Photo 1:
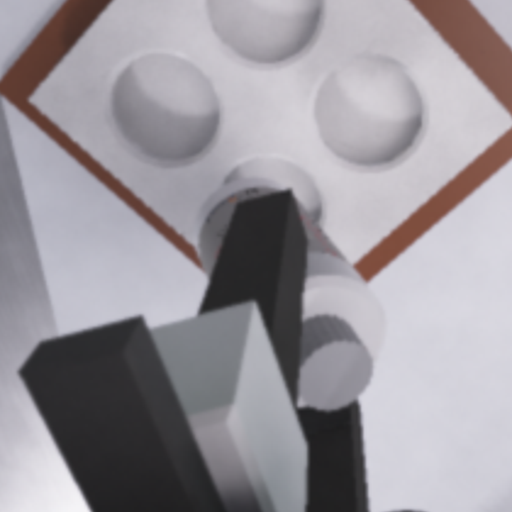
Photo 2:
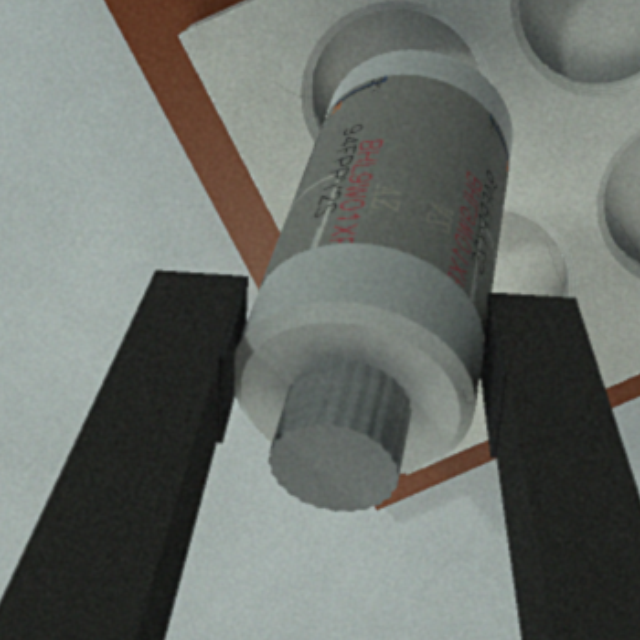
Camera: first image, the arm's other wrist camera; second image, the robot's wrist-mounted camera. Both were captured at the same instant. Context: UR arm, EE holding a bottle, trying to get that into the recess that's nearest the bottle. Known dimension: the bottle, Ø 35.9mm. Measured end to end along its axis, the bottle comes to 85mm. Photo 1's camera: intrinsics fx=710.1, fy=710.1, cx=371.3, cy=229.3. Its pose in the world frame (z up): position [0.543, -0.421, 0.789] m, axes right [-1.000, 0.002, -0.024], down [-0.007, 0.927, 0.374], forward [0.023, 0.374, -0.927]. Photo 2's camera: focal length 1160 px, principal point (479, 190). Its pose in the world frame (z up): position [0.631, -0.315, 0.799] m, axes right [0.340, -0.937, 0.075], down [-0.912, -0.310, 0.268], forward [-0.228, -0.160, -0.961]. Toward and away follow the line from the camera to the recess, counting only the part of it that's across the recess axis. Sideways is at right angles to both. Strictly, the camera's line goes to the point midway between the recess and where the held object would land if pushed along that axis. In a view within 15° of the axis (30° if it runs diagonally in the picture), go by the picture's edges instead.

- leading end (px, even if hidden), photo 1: (249, 228)
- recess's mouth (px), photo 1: (269, 208)
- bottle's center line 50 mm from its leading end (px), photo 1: (291, 300)
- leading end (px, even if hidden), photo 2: (421, 125)
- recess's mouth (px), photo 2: (397, 97)
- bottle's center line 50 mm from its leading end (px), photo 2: (377, 296)
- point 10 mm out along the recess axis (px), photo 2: (397, 106)
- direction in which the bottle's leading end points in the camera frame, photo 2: [0.10, -0.59, 0.80]
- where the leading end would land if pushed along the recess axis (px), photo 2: (418, 96)
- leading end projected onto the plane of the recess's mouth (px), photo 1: (264, 197)
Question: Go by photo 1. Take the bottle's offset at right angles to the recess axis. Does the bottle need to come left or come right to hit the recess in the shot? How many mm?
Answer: Right, 3 mm
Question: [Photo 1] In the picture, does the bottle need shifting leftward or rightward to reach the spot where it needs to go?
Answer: It needs shifting rightward.
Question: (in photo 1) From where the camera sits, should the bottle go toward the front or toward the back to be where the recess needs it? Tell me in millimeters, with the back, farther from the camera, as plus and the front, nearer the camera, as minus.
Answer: +3 mm
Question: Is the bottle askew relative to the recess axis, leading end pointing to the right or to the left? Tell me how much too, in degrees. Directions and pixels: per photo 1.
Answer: left, 22°
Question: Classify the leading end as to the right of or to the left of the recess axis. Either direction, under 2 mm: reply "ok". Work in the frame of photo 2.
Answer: right
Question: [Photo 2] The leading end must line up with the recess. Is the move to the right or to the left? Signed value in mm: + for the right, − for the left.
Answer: -4
